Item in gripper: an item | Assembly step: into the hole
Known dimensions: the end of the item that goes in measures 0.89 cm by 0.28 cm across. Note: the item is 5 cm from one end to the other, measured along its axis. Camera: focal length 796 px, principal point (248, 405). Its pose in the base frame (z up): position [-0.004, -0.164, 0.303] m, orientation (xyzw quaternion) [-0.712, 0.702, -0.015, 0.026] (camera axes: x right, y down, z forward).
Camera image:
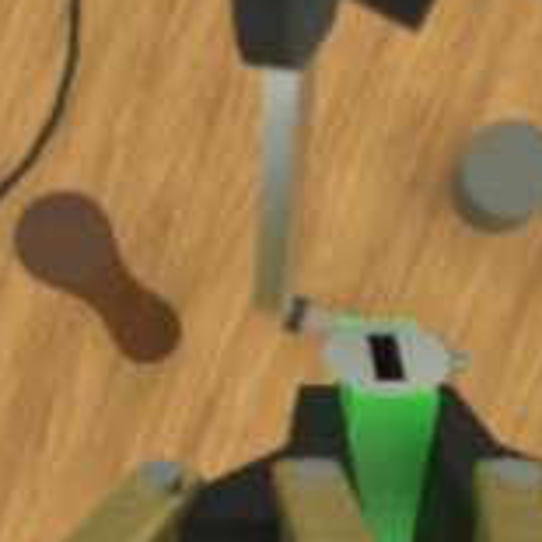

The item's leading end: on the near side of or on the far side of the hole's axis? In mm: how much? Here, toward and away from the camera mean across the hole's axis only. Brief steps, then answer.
Leading end at (276, 311), hole at (385, 356)
Gap along the axis ≈ 11.8 mm
Pushed straight in, it lands at (273, 403)
Its miss has a component of 55.8 px to the near side
Scale that way ≈ 5.25 px/mm
Offset = 55.8 / 5.25 = 10.6 mm
Answer: near side, 10.6 mm
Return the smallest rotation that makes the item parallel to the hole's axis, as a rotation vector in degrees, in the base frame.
[-1, 0, 2]
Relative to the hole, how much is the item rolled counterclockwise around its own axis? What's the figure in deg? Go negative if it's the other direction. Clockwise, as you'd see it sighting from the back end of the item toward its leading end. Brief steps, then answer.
Across its leading end, its midline runs from (262, 308) to (289, 313)
Matched to the hole, that would run from (262, 310) to (290, 311)
So it's rolled about 15° clockwise
Answer: -15
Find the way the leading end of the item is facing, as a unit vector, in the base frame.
[-0.74, 0.04, -0.67]
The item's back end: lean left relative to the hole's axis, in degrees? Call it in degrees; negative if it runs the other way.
-2
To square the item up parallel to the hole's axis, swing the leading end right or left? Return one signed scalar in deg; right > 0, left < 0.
2
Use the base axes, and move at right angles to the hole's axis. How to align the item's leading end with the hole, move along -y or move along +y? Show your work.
Move right ≈ 12.1 mm, along [-0.07, -0.99, 0.08]
Move to the far side ≈ 10.6 mm, along [0.67, -0.11, -0.74]
y: 12.1 × -0.99 + 10.6 × -0.11 = -13.1 mm
Answer: -y
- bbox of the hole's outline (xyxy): [366, 333, 406, 380]
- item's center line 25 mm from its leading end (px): (294, 45)
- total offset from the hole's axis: 16.1 mm
